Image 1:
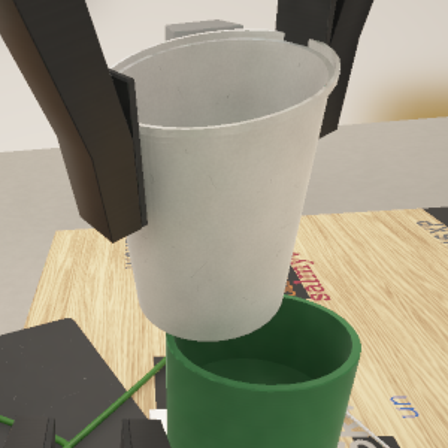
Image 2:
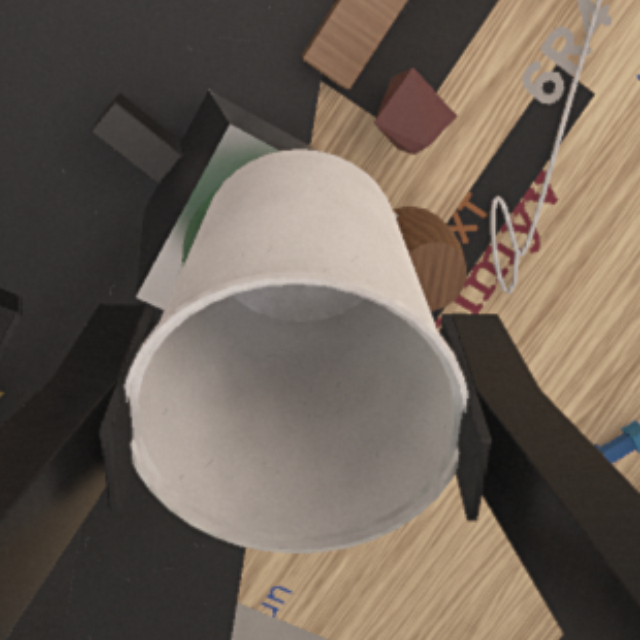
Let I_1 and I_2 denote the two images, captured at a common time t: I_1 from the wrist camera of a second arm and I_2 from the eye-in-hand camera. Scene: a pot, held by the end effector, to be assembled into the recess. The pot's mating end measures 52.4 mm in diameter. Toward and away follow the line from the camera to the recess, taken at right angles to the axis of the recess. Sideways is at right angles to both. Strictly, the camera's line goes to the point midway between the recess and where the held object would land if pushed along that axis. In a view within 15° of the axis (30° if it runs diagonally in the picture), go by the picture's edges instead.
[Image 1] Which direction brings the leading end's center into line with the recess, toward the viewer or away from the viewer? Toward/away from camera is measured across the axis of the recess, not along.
toward
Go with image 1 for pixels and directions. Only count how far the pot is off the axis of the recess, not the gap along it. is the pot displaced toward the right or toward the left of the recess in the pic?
toward the left
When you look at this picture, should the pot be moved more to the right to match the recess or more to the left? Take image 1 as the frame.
right
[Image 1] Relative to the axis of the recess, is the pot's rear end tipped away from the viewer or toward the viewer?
toward
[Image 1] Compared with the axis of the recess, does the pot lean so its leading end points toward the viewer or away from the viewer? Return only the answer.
away
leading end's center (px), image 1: (208, 289)
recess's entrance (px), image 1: (259, 333)
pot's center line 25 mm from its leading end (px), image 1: (209, 233)
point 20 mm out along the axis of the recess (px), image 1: (265, 280)
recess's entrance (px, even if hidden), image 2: (297, 320)
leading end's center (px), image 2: (300, 241)
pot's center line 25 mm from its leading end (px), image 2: (298, 287)
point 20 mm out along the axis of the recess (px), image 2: (311, 349)
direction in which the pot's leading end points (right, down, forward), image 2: [0.02, -0.43, 0.90]
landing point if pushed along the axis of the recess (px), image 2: (295, 234)
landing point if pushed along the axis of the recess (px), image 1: (207, 305)
